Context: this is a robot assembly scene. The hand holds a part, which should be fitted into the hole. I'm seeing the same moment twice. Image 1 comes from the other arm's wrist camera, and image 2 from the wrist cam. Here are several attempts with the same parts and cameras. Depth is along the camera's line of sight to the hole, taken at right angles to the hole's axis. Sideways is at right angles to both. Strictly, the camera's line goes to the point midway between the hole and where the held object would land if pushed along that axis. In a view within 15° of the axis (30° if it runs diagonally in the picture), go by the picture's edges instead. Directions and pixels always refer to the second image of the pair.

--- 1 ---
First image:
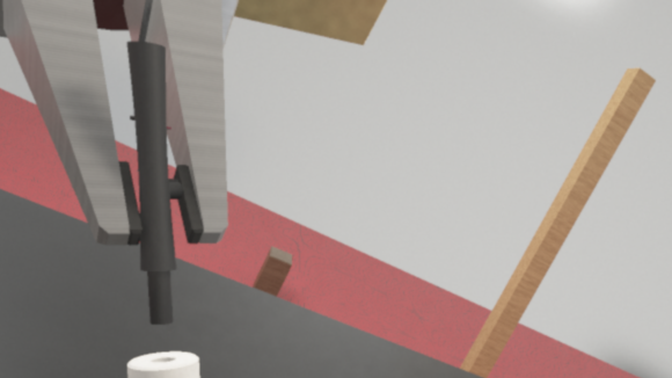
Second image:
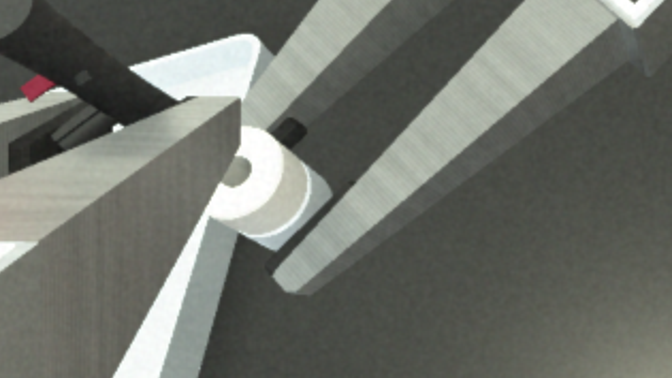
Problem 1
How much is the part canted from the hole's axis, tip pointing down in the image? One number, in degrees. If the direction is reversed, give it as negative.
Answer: 0

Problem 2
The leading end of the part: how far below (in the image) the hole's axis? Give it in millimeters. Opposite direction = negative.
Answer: 0

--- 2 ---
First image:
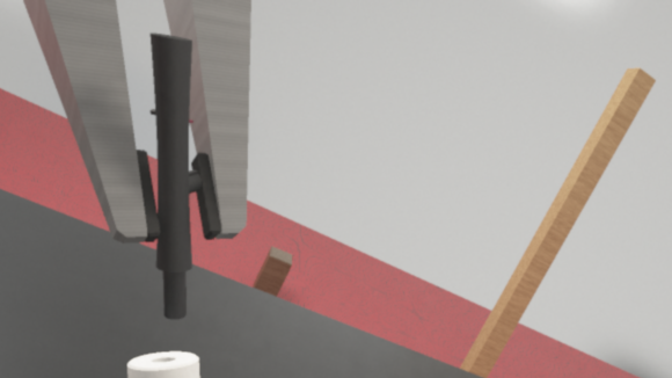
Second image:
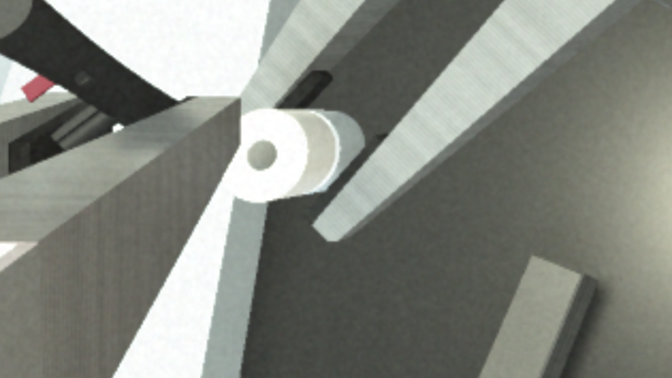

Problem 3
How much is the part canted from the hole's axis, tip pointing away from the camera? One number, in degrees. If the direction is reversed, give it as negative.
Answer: 3

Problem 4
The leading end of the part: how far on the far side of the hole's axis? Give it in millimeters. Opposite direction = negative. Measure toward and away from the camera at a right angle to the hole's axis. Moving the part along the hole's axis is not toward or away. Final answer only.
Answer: 2

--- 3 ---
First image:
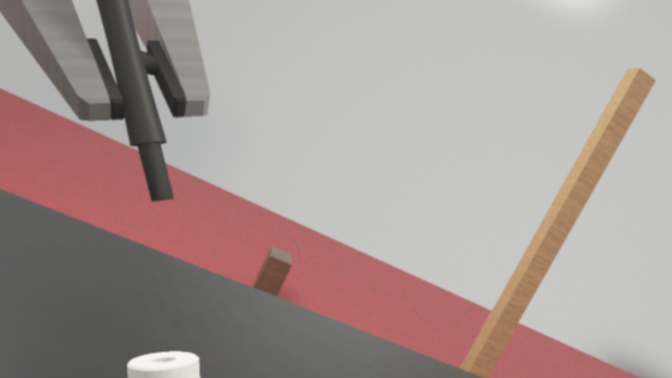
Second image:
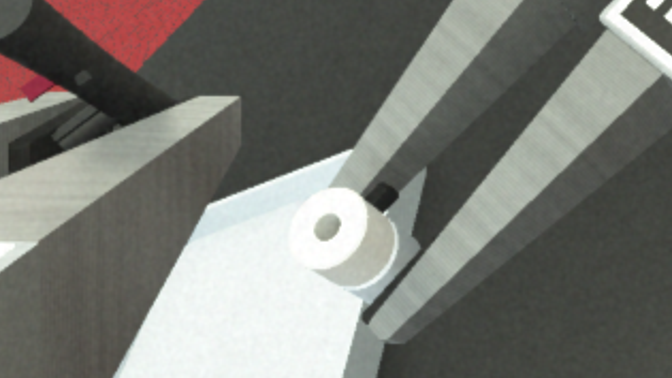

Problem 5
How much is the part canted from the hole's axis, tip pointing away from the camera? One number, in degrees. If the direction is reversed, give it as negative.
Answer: 10

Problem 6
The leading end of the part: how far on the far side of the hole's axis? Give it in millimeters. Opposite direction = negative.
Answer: 1
